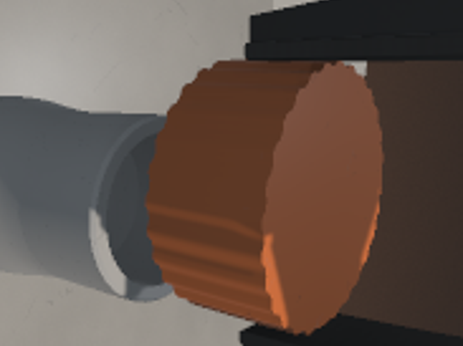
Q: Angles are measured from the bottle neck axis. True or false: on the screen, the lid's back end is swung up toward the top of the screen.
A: False
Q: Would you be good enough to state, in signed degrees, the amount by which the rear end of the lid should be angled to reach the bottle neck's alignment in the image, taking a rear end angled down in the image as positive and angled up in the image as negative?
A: -2°
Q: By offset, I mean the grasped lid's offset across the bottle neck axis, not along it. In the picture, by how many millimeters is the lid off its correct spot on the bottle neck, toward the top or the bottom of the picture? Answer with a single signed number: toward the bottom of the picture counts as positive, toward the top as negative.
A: -5.4 mm
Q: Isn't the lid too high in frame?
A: Yes
